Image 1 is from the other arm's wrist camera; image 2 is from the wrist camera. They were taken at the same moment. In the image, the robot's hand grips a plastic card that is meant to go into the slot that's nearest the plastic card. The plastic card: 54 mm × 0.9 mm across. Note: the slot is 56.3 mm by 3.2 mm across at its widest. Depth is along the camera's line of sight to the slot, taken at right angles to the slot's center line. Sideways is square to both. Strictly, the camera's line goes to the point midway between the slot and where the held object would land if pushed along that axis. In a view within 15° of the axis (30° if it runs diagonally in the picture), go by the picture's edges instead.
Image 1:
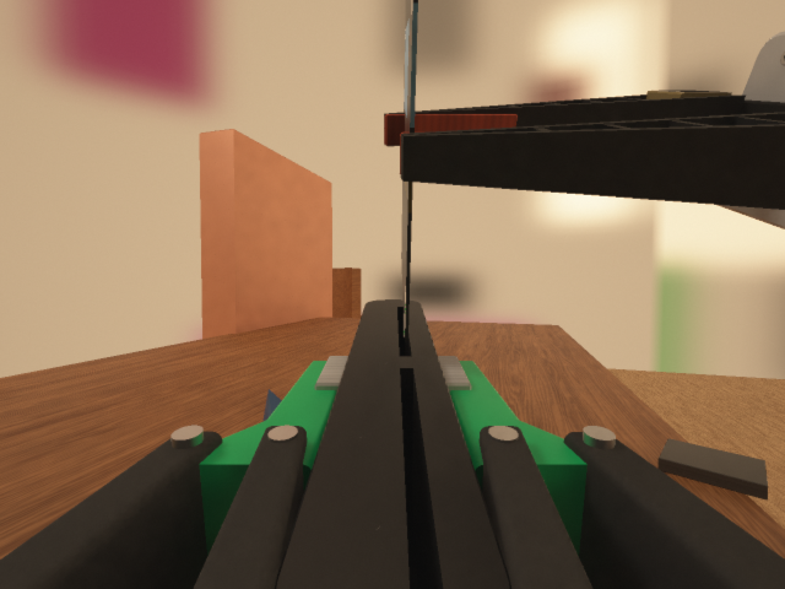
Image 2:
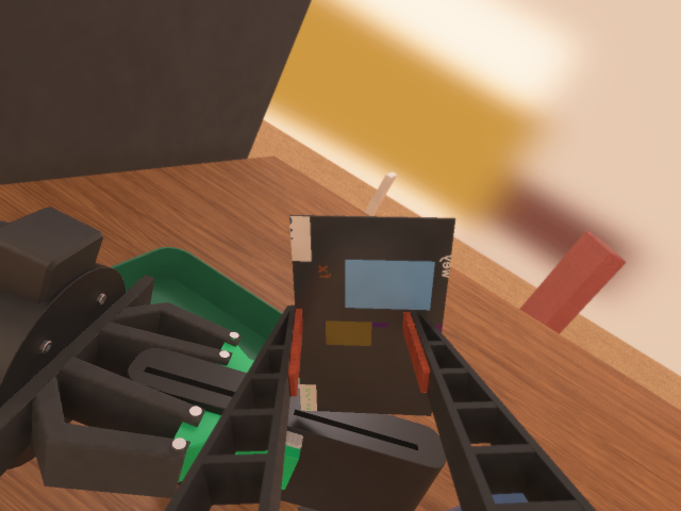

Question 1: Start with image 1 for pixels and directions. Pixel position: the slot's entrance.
(402, 325)
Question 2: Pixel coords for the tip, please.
(404, 292)
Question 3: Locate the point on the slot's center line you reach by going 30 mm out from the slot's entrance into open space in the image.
(403, 231)
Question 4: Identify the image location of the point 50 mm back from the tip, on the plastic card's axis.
(407, 120)
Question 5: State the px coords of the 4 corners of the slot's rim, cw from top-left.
(397, 306), (405, 306), (411, 356), (399, 356)
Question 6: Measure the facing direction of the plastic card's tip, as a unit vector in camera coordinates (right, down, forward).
[0.00, 0.87, 0.49]
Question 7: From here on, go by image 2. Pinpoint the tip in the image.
(365, 412)
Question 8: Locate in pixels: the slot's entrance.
(356, 430)
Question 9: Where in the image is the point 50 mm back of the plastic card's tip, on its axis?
(368, 310)
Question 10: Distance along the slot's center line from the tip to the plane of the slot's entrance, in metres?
0.0110 m
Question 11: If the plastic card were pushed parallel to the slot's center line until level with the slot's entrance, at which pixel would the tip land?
(356, 430)
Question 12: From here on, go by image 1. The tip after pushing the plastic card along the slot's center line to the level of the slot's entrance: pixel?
(403, 325)
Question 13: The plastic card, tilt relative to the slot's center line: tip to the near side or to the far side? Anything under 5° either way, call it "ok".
Far side
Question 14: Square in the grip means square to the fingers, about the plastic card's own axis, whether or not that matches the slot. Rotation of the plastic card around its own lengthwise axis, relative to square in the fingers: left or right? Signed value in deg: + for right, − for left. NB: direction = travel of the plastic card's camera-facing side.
-6
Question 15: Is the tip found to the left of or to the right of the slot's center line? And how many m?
Right, 0.0003 m
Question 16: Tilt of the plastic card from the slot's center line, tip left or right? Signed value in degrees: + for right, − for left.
-1
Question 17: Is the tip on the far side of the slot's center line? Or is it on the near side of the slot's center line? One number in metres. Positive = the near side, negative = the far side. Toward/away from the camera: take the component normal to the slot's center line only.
0.0000
